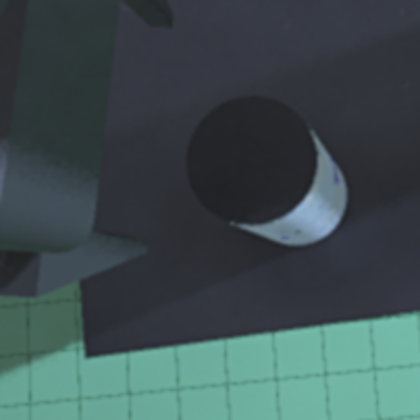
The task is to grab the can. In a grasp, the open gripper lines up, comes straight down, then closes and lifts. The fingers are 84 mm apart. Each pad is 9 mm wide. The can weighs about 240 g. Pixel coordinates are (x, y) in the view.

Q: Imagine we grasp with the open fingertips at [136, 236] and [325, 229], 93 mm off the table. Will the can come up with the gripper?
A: No
